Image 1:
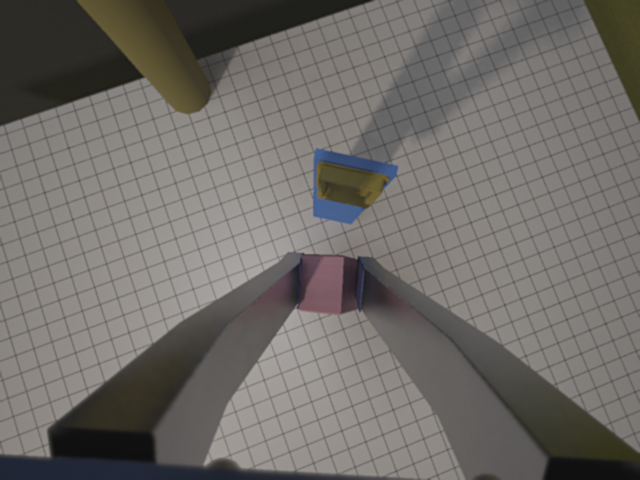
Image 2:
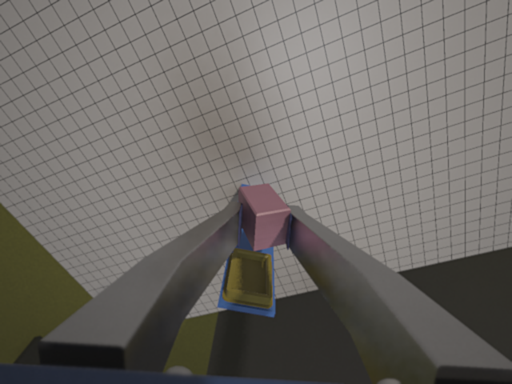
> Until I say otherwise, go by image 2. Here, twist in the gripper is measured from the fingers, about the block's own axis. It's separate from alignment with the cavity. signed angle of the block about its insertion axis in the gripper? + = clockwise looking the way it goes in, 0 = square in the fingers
-22°

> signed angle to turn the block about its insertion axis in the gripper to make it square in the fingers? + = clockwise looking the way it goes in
+22°

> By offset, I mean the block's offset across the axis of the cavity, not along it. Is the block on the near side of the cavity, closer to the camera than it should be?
No

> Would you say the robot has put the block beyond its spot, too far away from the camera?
Yes

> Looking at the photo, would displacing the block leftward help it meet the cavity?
No

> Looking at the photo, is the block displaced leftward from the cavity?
Yes

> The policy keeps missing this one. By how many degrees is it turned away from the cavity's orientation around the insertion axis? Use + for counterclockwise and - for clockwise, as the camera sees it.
23°

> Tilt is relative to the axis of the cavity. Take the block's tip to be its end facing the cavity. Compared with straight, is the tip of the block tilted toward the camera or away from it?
The tip is tilted 3° away from the camera.

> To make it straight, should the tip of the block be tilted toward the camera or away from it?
The tip should be tilted 3° toward the camera.

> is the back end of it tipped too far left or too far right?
left
